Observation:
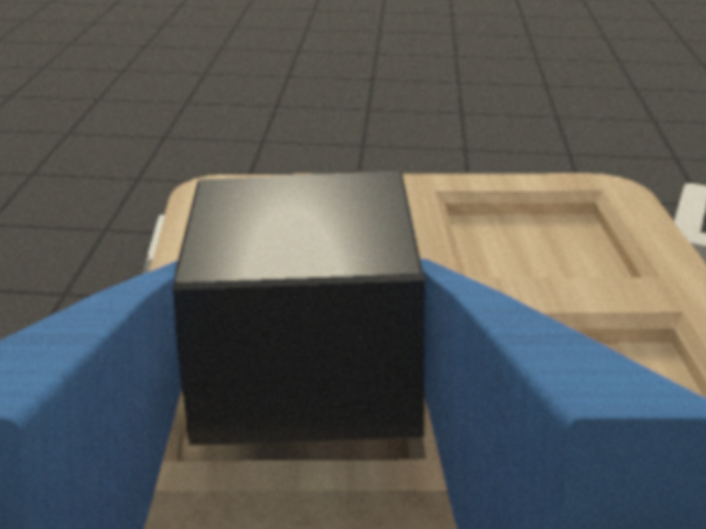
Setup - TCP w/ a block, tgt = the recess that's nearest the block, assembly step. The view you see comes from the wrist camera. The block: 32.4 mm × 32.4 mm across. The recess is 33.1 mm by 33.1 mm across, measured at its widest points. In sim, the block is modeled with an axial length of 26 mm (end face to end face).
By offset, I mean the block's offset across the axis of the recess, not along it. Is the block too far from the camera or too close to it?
Too close to the camera, by 2 mm.

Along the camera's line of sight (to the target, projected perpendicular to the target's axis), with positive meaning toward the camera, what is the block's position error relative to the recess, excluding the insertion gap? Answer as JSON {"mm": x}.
{"mm": 2}

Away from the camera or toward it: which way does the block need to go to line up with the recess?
away

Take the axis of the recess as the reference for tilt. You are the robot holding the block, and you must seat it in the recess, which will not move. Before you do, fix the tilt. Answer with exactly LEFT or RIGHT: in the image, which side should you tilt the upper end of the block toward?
RIGHT

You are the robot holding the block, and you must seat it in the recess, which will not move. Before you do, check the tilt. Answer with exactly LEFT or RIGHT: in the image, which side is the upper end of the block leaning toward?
LEFT

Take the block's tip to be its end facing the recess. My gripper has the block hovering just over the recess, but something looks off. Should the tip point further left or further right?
Further left.

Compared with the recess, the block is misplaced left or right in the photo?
Right

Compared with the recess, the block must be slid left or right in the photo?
Left
